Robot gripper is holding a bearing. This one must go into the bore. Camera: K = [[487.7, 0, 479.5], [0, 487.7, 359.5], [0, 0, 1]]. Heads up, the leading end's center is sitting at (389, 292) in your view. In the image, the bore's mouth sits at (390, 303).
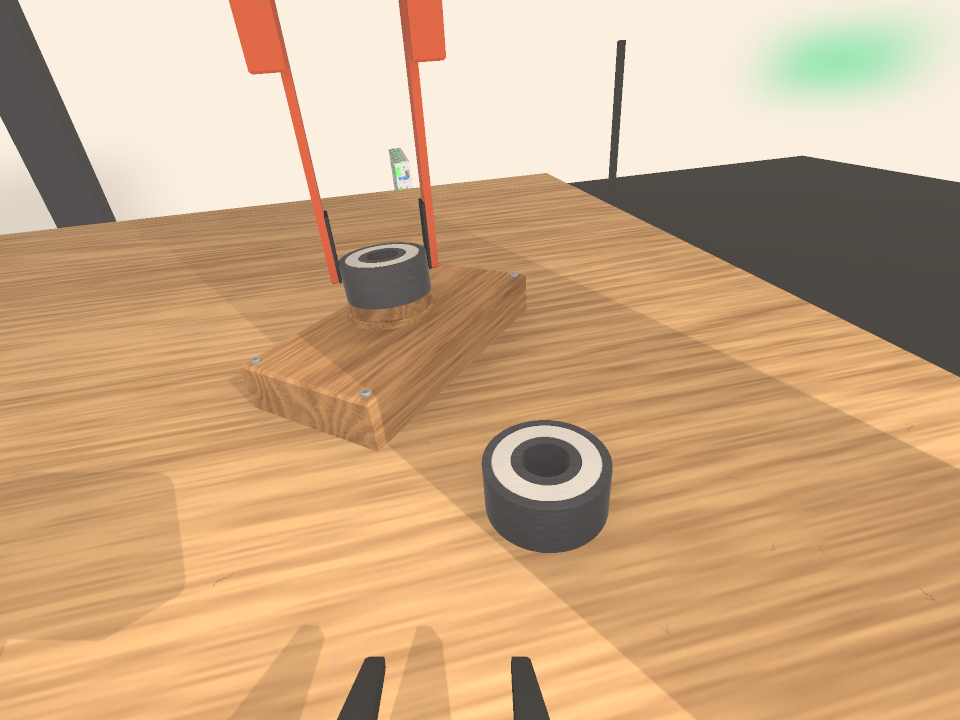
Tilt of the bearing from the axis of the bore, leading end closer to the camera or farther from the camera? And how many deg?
Closer, 1°
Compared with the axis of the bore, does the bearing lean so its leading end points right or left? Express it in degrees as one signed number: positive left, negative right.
-1
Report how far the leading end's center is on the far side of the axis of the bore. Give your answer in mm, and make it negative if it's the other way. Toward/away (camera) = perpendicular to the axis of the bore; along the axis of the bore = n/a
-8.8
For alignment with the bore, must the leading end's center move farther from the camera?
Yes
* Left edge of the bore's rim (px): (349, 309)
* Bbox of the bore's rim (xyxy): [349, 288, 430, 321]
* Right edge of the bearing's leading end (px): (430, 285)
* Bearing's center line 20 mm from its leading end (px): (382, 255)
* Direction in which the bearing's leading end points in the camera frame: [0.10, 0.87, 0.49]
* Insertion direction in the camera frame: [0.07, 0.86, 0.51]
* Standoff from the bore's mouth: 10.3 mm
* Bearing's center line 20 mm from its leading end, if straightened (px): (383, 255)
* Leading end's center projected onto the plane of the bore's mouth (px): (392, 309)
